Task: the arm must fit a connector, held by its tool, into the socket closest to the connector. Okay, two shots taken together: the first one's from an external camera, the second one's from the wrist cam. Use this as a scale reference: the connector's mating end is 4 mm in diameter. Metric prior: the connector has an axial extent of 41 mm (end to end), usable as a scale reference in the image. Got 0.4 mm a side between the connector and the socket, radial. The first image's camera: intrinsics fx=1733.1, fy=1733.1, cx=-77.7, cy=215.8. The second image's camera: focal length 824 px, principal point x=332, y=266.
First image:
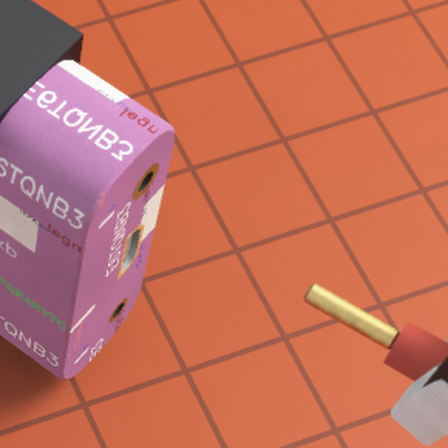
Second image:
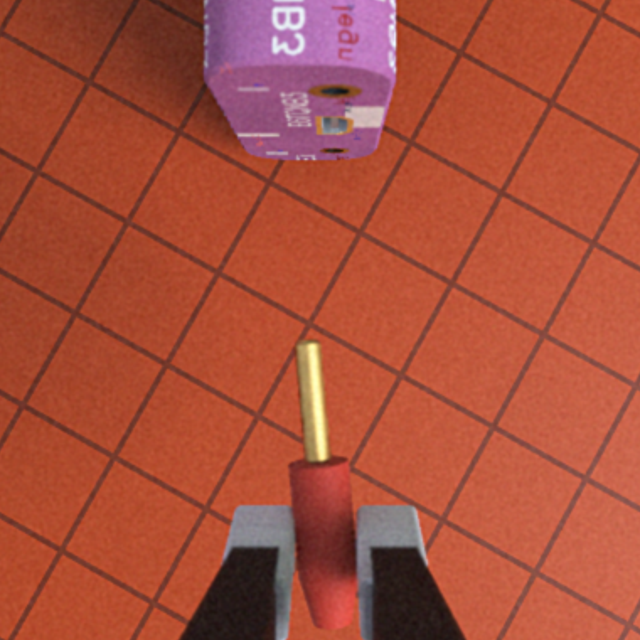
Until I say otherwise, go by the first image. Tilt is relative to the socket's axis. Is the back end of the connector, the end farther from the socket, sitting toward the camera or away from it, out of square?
Away from it
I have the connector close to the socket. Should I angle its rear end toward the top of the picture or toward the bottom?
Bottom
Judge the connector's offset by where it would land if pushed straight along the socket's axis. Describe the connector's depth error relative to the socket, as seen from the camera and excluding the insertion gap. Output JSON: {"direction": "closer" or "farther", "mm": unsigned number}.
{"direction": "closer", "mm": 7.7}
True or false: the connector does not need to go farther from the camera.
False
